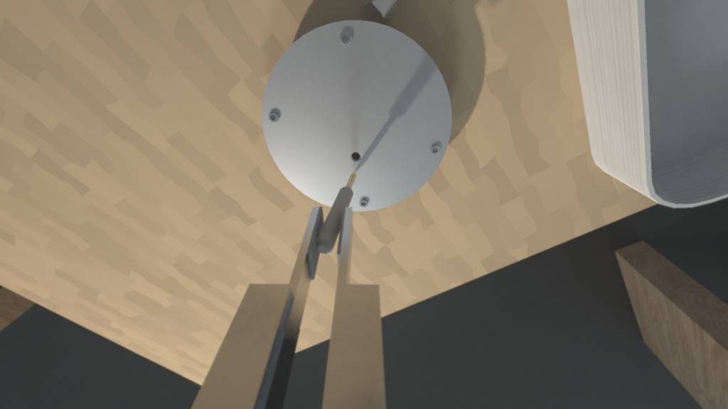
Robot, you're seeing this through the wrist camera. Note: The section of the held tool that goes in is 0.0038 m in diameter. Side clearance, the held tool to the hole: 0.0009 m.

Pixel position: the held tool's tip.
(355, 171)
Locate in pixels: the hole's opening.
(355, 156)
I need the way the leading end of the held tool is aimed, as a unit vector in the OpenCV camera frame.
[0.15, -0.52, 0.84]
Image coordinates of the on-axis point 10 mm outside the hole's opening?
(354, 162)
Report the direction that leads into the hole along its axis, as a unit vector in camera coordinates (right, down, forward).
[0.03, -0.53, 0.85]
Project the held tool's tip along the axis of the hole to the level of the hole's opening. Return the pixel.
(355, 171)
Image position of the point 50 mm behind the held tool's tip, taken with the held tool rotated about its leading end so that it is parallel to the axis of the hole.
(349, 212)
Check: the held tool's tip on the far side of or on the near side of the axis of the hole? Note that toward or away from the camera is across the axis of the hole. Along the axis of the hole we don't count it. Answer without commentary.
Far side
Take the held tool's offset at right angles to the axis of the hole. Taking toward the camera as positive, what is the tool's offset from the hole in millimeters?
-11 mm
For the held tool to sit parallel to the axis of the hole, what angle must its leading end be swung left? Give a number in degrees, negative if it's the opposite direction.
7
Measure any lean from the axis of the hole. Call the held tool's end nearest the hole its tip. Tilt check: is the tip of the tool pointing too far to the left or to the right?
right
